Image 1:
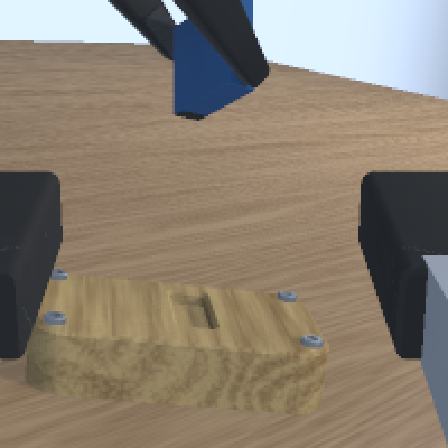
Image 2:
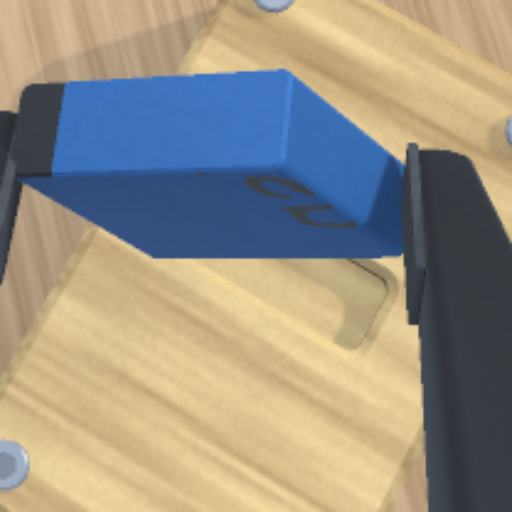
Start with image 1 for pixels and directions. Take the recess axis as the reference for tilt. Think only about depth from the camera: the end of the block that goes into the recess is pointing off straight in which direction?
Toward the camera
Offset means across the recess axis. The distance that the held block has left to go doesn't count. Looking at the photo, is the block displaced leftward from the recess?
Yes
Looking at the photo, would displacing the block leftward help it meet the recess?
No
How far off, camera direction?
0.9 mm too far from the camera.
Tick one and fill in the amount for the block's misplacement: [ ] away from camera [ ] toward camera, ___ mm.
Away from camera, 0.9 mm
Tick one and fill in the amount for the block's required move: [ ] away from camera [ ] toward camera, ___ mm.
Toward camera, 0.9 mm
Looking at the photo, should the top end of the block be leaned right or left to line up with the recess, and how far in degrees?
Right, 8°
